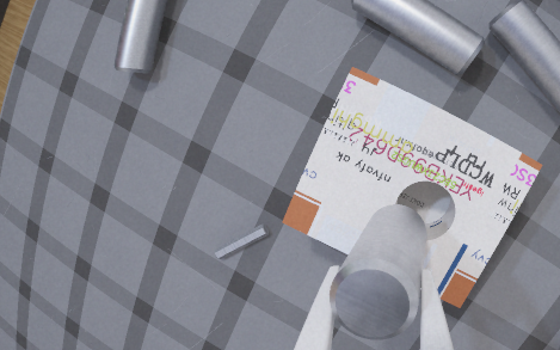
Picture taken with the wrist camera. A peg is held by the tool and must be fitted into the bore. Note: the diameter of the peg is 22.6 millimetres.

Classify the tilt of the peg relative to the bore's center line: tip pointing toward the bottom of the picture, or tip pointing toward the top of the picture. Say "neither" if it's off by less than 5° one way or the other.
neither
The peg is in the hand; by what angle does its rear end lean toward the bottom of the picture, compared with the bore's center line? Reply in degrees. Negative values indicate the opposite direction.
+1.4
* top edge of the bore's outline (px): x=425, y=181
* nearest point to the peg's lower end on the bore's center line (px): x=425, y=220
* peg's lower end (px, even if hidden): x=397, y=232
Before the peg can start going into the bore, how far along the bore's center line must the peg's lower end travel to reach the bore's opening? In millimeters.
Hard to tell from nearly end-on: roughly 14 to 33 mm. A look from the side would help.
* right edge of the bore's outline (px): x=455, y=211
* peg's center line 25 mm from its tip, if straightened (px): x=393, y=252
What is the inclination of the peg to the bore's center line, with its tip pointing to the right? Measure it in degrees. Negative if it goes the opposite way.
+3.2
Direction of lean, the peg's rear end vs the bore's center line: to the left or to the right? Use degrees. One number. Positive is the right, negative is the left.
-3.2
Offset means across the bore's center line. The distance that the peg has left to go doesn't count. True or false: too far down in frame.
True
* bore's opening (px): x=425, y=211
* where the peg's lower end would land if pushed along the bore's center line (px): x=398, y=222
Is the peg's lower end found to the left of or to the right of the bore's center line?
left
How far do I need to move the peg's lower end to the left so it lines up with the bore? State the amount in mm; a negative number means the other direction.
-10.8
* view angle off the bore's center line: 12.4°
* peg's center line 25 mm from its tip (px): x=389, y=254
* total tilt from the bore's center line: 3.5°
